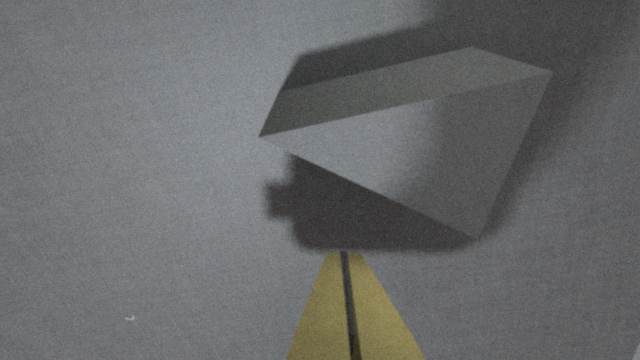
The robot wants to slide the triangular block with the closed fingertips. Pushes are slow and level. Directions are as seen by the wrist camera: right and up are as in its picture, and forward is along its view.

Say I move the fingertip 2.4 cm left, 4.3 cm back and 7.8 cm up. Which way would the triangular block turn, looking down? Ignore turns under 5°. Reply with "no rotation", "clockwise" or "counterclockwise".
clockwise
